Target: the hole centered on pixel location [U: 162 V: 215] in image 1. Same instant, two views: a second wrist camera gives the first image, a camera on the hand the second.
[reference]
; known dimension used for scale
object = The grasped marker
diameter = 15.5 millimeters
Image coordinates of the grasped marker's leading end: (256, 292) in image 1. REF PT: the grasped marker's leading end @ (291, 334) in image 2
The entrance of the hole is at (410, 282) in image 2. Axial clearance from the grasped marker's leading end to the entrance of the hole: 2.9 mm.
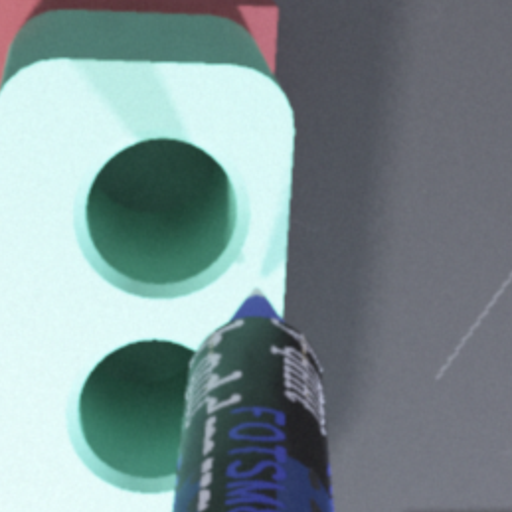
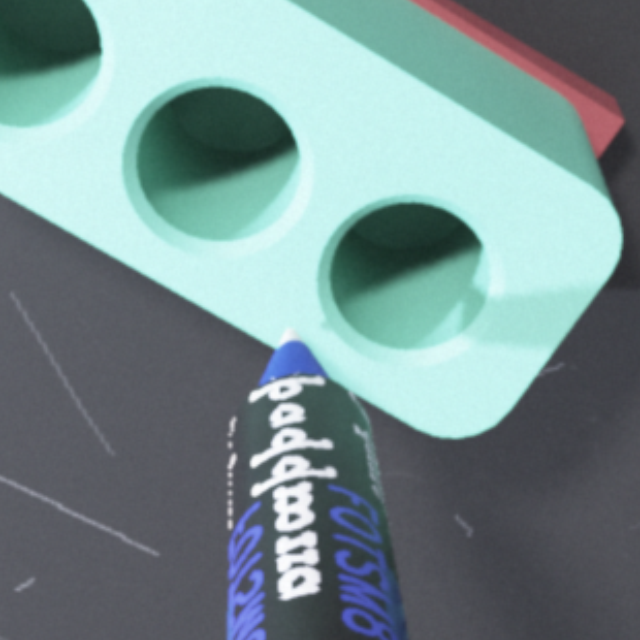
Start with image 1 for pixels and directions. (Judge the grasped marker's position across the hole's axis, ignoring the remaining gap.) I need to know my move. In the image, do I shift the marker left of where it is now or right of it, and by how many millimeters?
Left of it, 10 mm
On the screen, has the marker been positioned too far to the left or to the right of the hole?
It has been positioned too far to the right.
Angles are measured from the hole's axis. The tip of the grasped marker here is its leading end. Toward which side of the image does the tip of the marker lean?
Right
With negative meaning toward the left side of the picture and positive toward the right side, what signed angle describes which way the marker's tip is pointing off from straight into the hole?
+6°
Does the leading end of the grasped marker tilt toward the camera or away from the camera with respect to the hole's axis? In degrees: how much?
3 degrees away
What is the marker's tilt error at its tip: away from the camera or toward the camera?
The tip is off by 3° away from the camera.
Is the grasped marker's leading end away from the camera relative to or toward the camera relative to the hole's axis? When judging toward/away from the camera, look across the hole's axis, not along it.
Away
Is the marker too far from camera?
Yes
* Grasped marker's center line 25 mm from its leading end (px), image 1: (255, 356)
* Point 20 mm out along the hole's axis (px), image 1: (169, 261)
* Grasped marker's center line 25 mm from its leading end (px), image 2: (298, 410)
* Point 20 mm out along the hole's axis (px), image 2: (414, 350)
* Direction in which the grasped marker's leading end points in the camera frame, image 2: [-0.07, -0.29, 0.96]
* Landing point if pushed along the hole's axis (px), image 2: (292, 324)
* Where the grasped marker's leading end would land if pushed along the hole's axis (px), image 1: (254, 285)
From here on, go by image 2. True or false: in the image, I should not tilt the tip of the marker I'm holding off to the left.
True
